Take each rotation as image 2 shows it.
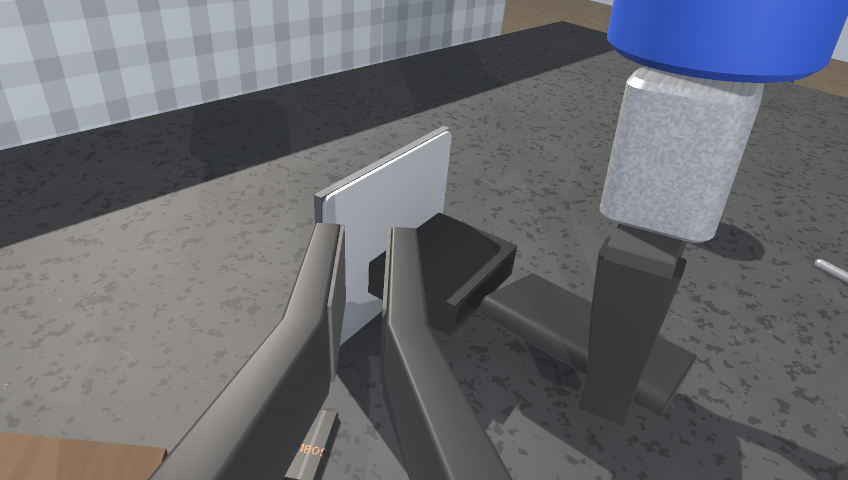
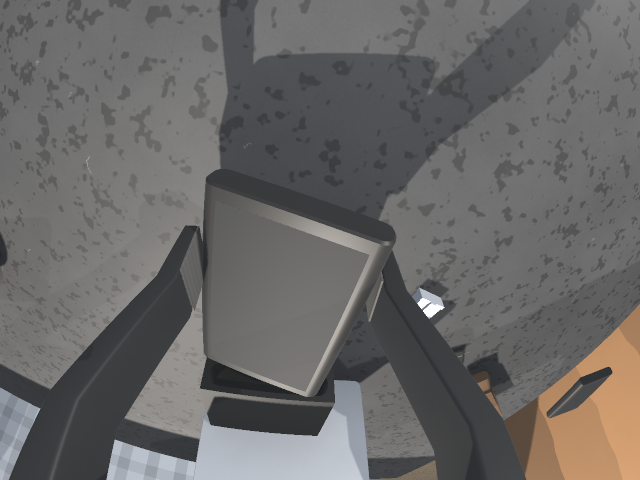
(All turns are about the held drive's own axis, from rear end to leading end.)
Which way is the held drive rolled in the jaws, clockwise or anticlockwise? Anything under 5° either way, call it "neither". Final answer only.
Clockwise
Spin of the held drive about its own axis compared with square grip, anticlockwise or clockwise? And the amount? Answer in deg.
15° clockwise
